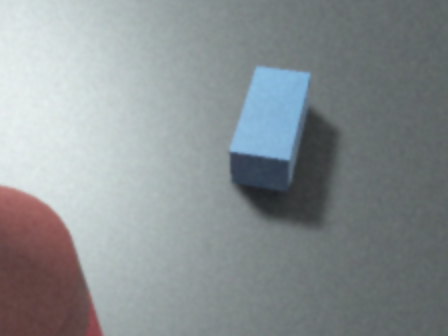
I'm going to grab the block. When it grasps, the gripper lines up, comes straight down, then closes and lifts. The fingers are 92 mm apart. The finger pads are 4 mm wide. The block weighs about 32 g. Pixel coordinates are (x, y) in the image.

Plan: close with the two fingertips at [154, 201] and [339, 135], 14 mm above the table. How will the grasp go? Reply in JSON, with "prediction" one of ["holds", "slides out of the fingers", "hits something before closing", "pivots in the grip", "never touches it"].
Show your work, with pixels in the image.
Way in: clear.
The fingers overlap it by 7 mm from their tips.
They meet a corner or a slope.
That's too steep for friction to hold.
Answer: {"prediction": "slides out of the fingers"}
